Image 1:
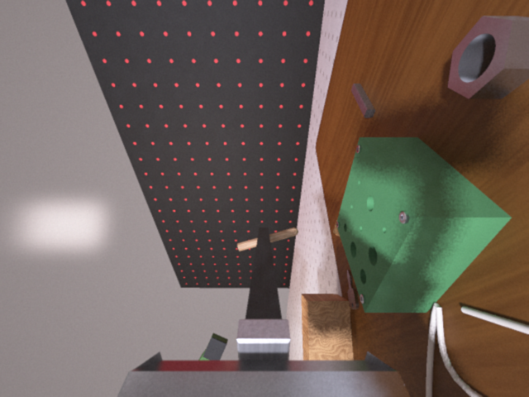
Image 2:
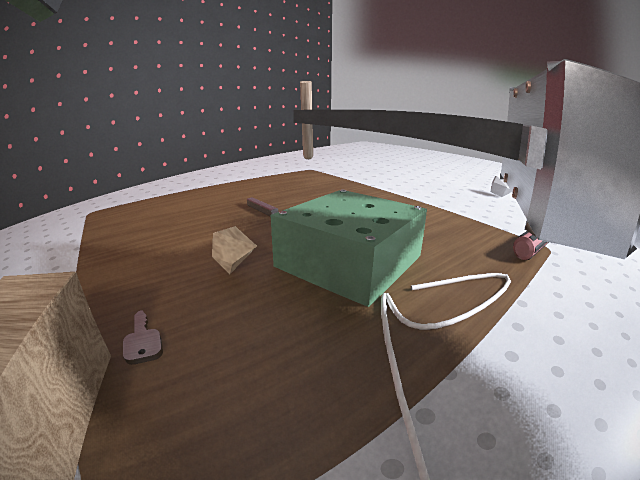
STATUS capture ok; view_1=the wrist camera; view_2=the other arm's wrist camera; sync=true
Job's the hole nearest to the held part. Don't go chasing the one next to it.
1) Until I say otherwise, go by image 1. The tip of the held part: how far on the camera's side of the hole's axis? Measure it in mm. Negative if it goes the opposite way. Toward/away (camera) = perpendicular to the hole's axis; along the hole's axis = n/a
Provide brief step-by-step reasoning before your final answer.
Image 1: tip at (298, 230), hole at (345, 227)
Image 2: tip at (308, 159), hole at (307, 214)
Let g be the gap along the axis, d the offset away from image 1's camera, and s the offset downward in image 1
s ≈ 2.2 mm
In image 1 it looks 33.0 mm out along the axis: 0.95 g + 0.32 d = 33.0
In image 2 it looks 0.9 mm across the axis (right is positive): -0.99 d + 0.11 s = 0.9
Solving: g = 35.0 mm, d = -0.7 mm
=> 0.7

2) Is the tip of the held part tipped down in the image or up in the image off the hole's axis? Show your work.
Tip at (298, 230)
30 mm back along its center line: (258, 241)
If it were straight, that would be at (257, 230)
The difference has a component of 11.2 px down in the image
At about 1.37 px/mm, that's 11.2 / 1.37 = 8.2 mm
Its tail end leans asin(8.2 / 30) = 16° that way, so its tip points up in the image
=> up

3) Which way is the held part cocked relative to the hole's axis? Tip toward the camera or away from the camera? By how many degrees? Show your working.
If it were straight, the held part would be seen about 82° from end-on
It's seen about 86° from end-on
Its tail end leans 86 - 82 = 4° away from the camera, so its tip points toward the camera
=> 4° toward
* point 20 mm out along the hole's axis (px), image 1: (318, 227)
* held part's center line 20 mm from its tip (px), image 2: (307, 126)
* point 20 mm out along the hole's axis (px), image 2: (307, 183)
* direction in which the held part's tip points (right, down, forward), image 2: [0.01, 0.77, 0.64]
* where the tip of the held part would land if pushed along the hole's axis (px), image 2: (308, 215)
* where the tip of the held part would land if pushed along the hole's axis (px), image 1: (345, 230)
